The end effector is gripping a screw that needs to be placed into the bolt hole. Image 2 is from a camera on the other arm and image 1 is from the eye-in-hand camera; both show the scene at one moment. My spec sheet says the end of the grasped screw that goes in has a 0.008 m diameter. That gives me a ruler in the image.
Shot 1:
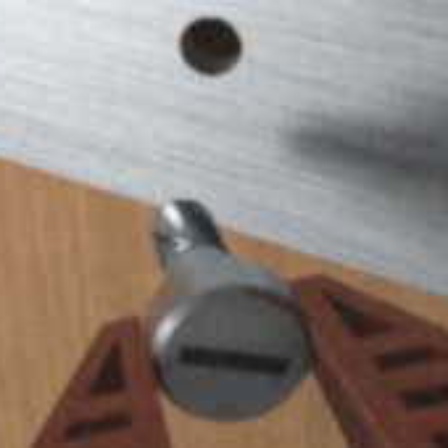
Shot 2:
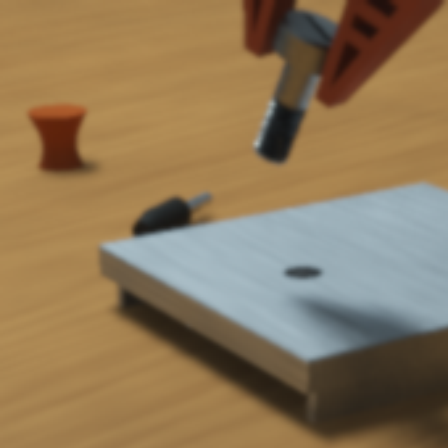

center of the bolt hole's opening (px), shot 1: (210, 46)
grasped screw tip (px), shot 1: (181, 226)
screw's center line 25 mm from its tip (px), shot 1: (227, 343)
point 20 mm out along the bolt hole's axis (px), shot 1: (177, 99)
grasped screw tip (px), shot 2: (270, 154)
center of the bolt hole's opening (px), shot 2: (303, 272)
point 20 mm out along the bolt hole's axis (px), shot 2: (304, 183)
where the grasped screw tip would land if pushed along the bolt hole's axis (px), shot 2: (269, 288)
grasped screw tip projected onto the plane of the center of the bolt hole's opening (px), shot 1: (225, 129)
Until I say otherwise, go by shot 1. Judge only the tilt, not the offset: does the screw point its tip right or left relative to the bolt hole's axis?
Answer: left
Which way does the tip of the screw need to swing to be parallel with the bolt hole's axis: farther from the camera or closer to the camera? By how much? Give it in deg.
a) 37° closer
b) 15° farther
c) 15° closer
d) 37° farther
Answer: c
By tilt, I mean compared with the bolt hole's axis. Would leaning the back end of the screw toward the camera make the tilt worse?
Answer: Yes
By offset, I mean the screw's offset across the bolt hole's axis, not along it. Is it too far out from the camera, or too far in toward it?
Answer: Too far out from the camera, 11.0 mm.
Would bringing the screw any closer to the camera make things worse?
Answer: No
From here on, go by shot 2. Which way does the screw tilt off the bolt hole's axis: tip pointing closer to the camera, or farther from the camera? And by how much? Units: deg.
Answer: farther, 14°
